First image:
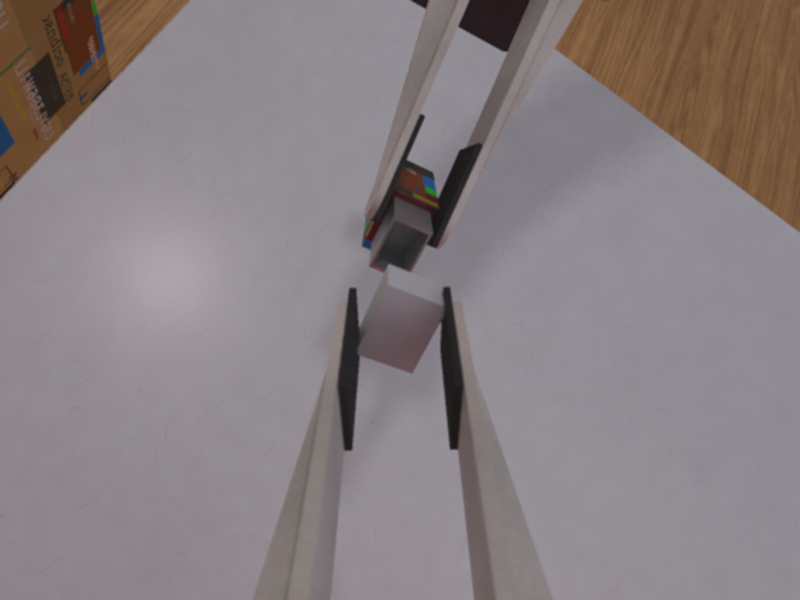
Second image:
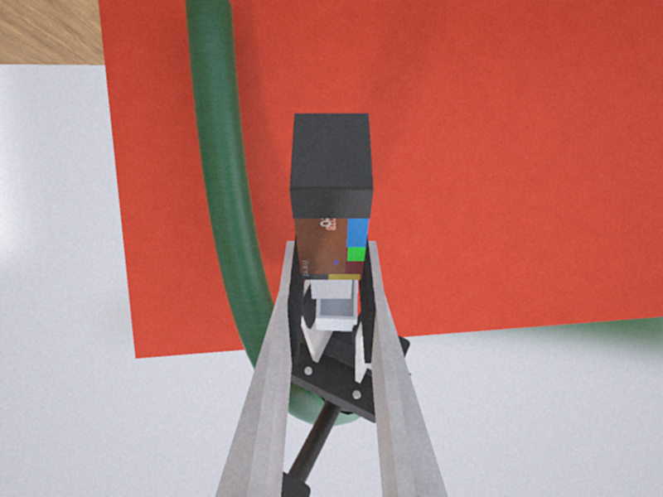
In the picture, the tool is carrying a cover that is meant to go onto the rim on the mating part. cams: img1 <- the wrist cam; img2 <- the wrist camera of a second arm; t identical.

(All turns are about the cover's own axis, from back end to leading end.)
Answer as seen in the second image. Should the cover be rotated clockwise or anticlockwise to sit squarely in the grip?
Clockwise
